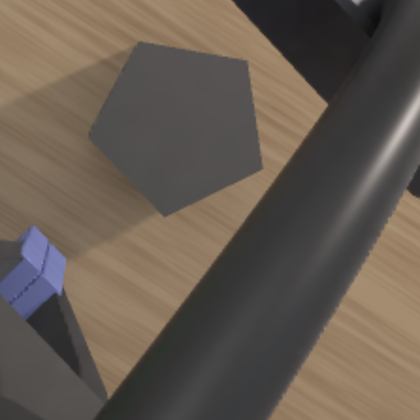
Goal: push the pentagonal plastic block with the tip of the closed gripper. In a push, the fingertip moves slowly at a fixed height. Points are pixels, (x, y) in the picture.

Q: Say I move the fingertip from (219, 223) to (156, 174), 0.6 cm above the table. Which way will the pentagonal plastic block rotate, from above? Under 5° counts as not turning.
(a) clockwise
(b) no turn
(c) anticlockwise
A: a

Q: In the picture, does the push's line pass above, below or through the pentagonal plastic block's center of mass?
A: Below it

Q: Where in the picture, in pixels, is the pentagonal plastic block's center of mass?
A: (176, 122)

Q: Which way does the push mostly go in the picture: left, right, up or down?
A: left
